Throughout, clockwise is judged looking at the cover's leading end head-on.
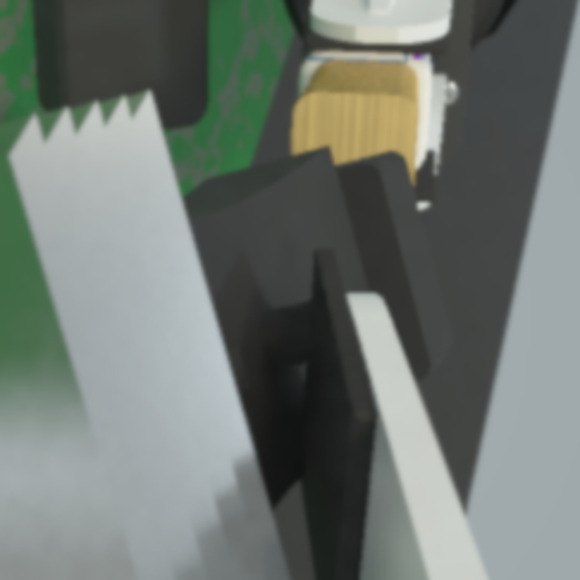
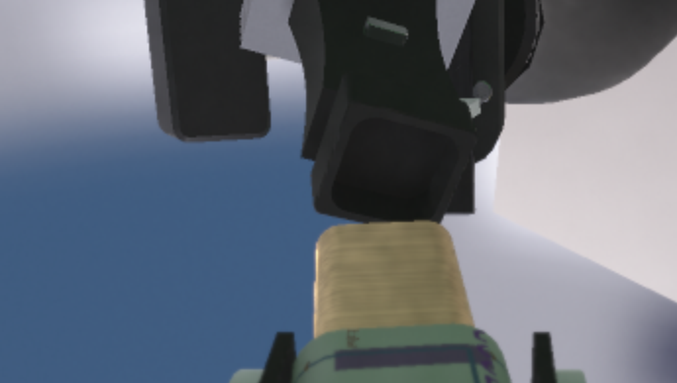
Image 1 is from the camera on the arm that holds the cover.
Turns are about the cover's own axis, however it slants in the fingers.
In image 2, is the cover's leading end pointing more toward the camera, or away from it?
Toward
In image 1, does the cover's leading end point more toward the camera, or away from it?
Away
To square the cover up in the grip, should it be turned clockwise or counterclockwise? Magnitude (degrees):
Counterclockwise, 18 deg
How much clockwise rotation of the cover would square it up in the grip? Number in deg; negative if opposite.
-18
